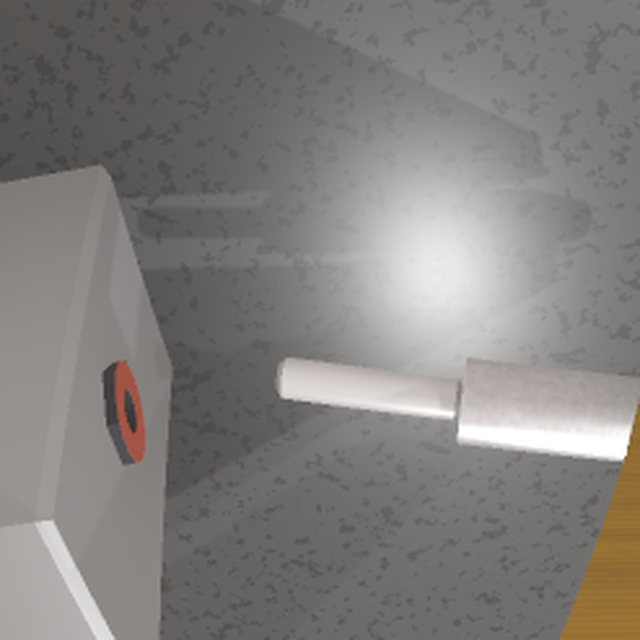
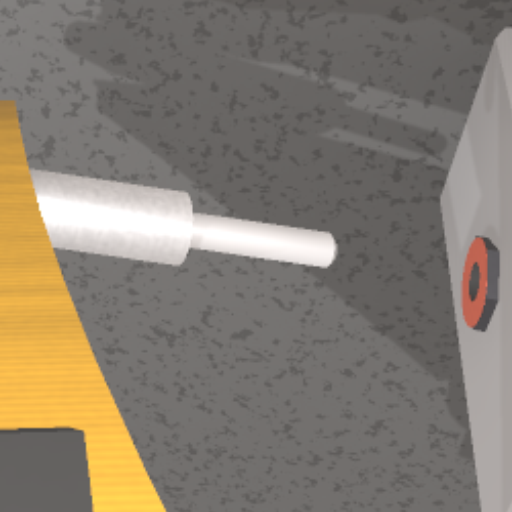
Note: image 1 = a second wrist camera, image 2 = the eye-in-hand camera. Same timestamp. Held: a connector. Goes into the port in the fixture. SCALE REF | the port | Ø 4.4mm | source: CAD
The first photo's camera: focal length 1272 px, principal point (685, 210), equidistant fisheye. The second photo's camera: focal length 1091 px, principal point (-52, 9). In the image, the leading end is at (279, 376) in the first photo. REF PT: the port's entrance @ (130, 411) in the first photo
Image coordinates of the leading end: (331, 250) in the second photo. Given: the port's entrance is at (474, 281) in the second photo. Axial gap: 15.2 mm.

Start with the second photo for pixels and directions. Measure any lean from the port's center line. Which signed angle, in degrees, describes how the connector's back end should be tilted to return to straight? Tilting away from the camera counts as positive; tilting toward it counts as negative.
+17°
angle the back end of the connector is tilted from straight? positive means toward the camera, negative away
+17°
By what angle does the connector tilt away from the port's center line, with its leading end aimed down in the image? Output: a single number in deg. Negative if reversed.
-2
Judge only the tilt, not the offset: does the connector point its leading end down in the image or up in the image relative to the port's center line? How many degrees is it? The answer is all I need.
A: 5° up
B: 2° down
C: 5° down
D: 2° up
D
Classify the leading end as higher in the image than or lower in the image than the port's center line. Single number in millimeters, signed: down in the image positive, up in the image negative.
-0.6
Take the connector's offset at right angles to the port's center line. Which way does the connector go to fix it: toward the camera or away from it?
Toward the camera, 1.0 mm.
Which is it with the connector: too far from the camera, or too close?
Too far from the camera, 1.0 mm.
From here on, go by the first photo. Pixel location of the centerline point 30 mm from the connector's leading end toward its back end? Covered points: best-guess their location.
(586, 415)
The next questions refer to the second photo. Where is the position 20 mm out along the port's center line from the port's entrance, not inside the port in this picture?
(289, 248)
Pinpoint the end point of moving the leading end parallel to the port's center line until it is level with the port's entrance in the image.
(472, 275)
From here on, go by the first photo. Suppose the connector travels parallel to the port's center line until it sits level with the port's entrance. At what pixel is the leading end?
(130, 401)
